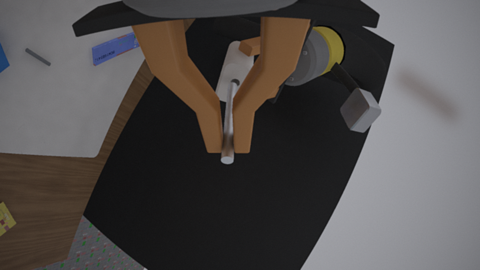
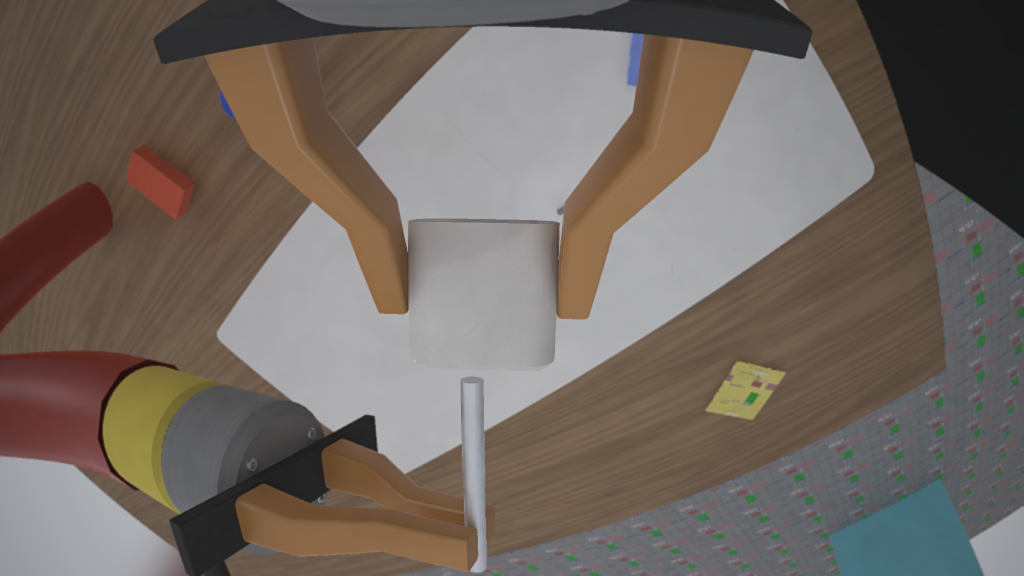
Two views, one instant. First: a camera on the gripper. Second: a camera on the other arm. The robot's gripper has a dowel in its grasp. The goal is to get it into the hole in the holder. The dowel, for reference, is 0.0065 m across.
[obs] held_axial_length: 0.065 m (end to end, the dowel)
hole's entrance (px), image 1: [235, 82]
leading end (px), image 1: [232, 86]
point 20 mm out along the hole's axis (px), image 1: [232, 98]
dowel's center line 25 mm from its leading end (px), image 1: [230, 109]
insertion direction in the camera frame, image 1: [0.08, -0.71, 0.70]
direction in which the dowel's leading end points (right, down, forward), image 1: [0.02, -0.74, 0.67]
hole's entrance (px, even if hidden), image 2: [475, 359]
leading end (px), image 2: [471, 379]
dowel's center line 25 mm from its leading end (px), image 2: [473, 460]
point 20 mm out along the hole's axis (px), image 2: [475, 425]
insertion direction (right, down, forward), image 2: [0.02, -0.98, -0.18]
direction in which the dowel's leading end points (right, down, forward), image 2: [0.00, -0.99, -0.11]
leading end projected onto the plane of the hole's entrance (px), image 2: [471, 357]
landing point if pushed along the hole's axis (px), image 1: [233, 81]
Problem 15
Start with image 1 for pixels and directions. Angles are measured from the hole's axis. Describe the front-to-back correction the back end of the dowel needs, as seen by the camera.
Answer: Leaning toward the camera
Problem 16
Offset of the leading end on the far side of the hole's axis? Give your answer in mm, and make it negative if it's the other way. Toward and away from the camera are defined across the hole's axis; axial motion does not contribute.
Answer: -1
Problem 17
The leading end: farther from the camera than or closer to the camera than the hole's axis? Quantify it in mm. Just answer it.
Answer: 1 mm closer
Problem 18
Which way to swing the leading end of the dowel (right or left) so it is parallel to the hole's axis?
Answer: right
